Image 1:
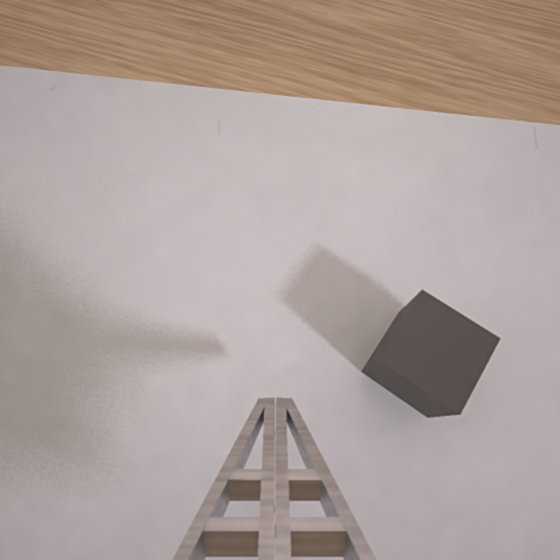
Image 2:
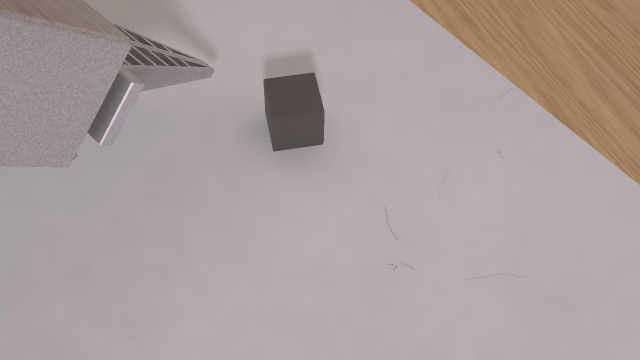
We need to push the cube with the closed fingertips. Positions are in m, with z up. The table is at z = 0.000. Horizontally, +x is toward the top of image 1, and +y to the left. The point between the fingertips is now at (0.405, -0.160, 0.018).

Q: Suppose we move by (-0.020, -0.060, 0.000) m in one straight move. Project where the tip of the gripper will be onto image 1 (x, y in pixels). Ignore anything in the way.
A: (531, 491)

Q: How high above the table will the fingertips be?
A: 0.018 m

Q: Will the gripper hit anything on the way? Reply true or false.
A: false

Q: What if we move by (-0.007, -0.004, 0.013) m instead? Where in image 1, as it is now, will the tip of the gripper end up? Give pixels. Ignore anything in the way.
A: (293, 435)
